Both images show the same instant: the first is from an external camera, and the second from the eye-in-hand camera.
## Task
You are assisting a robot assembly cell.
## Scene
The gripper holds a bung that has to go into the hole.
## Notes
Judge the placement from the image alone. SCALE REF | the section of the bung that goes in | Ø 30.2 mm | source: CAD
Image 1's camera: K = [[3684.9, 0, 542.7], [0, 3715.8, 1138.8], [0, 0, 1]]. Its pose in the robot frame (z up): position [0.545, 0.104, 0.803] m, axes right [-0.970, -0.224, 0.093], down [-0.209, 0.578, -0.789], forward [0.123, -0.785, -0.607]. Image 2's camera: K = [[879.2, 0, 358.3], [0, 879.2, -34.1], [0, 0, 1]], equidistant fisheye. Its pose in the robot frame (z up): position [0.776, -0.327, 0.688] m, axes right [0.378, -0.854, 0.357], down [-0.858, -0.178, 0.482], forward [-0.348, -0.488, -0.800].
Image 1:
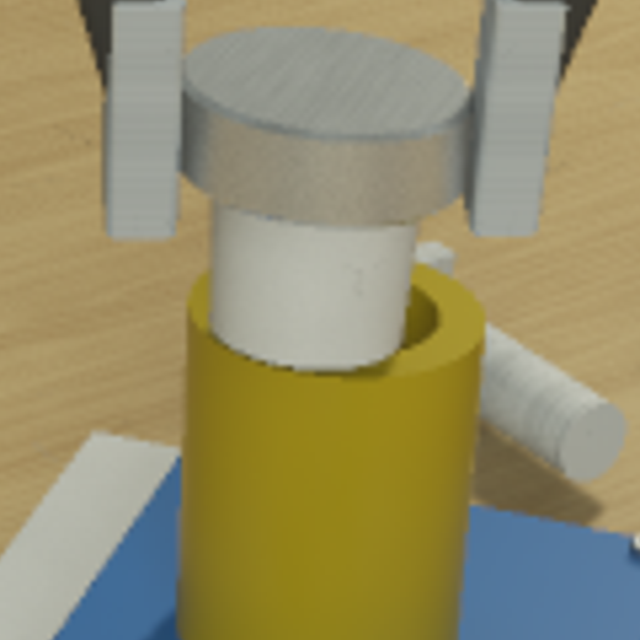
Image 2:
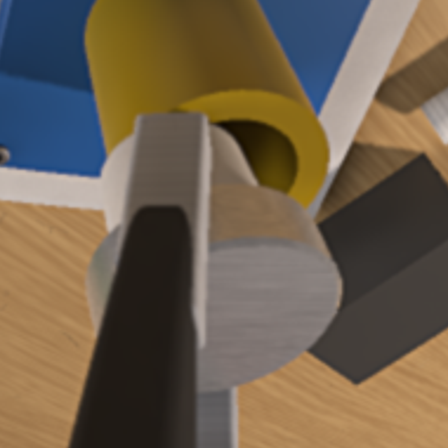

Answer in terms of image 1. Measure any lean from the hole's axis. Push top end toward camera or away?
toward

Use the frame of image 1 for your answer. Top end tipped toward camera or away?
away

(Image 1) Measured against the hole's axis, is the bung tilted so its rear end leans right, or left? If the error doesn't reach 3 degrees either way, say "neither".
neither

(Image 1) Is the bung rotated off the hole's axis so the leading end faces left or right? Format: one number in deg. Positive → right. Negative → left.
-1.4

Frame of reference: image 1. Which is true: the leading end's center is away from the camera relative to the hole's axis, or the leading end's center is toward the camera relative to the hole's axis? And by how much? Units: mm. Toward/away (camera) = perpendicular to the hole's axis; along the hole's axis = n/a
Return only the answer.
toward, 11.7 mm

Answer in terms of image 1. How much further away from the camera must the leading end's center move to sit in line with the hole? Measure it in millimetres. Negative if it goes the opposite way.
11.7
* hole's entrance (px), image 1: (337, 309)
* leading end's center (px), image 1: (305, 327)
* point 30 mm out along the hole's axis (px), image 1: (349, 117)
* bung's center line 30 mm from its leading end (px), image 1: (322, 129)
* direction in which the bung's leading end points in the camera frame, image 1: [-0.12, 0.80, 0.58]
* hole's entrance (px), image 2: (225, 178)
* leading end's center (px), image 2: (171, 175)
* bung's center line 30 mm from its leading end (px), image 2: (212, 293)
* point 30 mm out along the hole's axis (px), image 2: (267, 288)
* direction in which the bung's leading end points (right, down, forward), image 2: [-0.38, -0.50, 0.78]
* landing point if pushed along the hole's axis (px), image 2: (169, 167)
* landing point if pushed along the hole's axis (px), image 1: (304, 342)
